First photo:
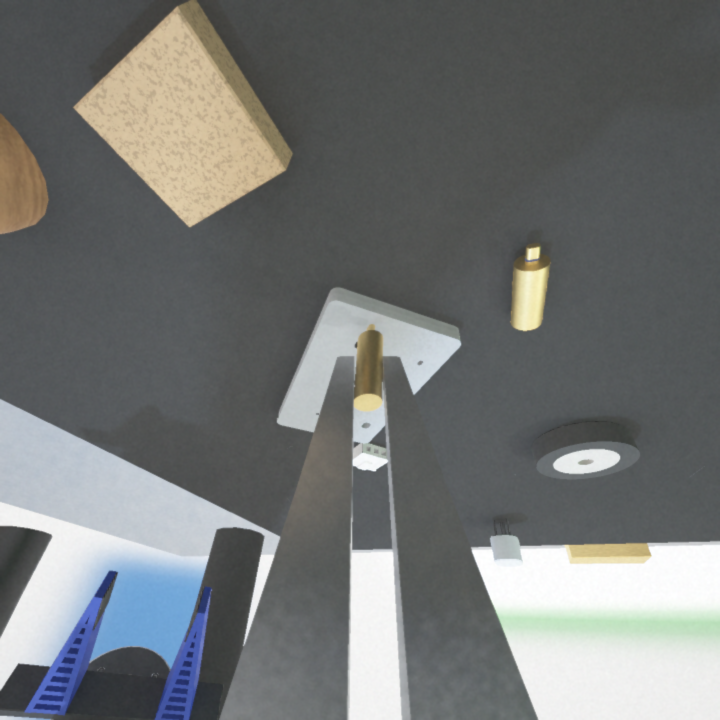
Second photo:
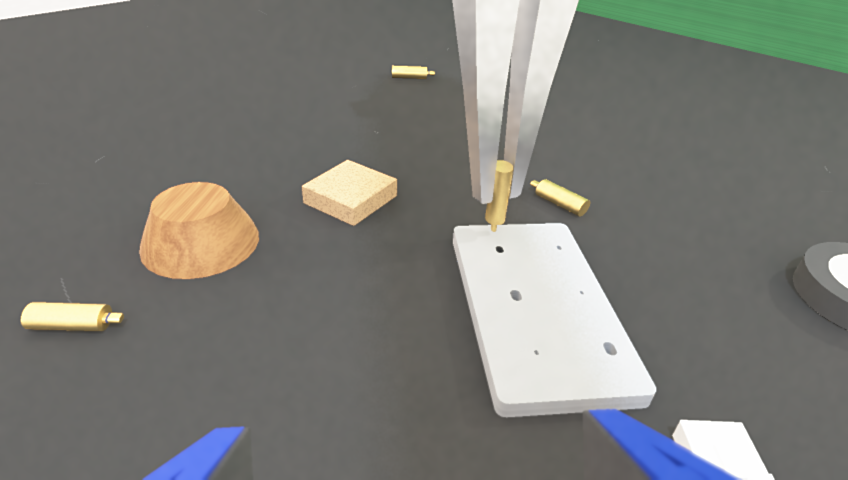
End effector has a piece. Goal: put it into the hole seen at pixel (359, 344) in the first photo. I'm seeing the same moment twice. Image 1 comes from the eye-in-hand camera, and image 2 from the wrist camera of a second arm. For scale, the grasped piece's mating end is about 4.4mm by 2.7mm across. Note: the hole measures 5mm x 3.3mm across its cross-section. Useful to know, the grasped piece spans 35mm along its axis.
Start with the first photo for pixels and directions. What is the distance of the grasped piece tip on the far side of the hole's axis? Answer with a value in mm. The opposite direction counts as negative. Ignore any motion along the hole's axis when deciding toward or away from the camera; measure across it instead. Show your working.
The first photo: tip at [371, 327], hole at [359, 344]
The second photo: tip at [493, 229], hole at [499, 249]
Let g be the gap along the axis, d the offset away from the first photo's camera, and s the offset to the right in the first photo
s ≈ 4.4 mm
In the first photo it looks -7.3 mm out along the axis: 0.75 g + 0.66 d - 0.01 s = -7.3
In the second photo it looks 9.3 mm out along the axis: 0.8 g - 0.47 d + 0.36 s = 9.3
Solving: g = 1.9 mm, d = -13.2 mm
=> -13.2
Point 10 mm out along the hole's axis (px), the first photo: [358, 363]
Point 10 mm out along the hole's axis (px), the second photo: [502, 232]
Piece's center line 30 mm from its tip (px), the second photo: [501, 176]
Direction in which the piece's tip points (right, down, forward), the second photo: [-0.04, 0.80, 0.59]
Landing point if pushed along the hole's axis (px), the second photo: [492, 232]
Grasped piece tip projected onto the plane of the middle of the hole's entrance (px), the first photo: [371, 324]
